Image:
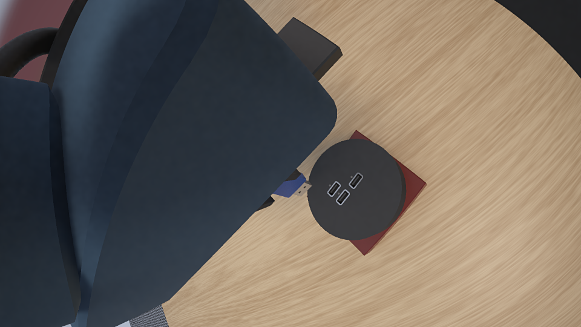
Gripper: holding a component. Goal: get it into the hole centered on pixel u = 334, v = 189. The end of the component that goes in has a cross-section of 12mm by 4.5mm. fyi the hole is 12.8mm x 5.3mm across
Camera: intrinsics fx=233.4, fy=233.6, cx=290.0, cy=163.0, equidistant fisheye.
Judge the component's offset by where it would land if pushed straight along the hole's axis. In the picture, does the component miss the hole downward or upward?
It misses downward in the picture.
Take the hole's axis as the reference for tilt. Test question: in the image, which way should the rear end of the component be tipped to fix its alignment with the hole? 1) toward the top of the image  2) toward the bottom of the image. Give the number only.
2
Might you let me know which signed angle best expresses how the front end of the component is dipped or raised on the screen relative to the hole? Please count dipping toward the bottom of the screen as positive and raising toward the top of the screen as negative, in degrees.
+6°
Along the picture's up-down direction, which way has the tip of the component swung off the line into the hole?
Downward
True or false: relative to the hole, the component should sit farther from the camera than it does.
True
